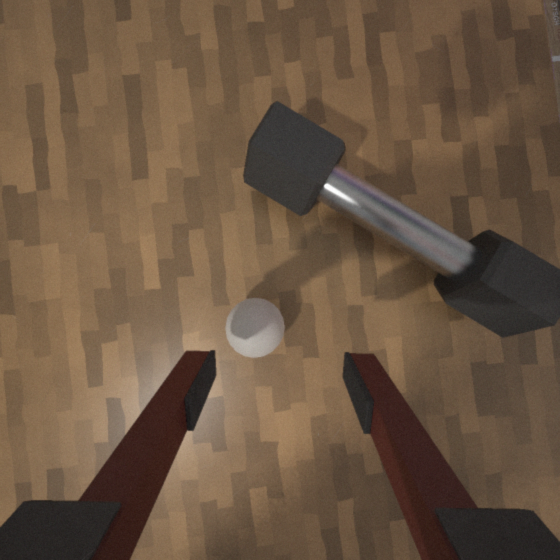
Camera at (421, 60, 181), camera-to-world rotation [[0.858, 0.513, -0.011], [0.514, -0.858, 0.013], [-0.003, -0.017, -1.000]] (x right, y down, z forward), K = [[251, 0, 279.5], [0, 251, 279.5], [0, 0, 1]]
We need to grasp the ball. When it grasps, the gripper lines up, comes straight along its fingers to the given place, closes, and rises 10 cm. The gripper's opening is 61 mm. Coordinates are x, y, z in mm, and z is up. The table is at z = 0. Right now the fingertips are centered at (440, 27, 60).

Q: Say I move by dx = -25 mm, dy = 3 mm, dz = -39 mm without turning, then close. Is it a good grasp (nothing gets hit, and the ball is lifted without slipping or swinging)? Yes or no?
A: Yes

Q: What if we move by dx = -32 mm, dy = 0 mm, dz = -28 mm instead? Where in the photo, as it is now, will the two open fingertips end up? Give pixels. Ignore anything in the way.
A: (182, 319) and (284, 321)

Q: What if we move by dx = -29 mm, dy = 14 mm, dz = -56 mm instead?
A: (211, 299) and (298, 301)

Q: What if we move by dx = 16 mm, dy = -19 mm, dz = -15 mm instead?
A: (229, 399) and (343, 401)

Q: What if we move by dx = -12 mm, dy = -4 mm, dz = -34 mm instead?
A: (210, 339) and (309, 341)

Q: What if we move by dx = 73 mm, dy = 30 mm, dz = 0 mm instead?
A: (378, 386) and (506, 388)

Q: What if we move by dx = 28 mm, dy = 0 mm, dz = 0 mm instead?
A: (266, 392) and (393, 395)

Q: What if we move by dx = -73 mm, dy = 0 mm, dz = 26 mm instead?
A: (34, 284) and (194, 286)
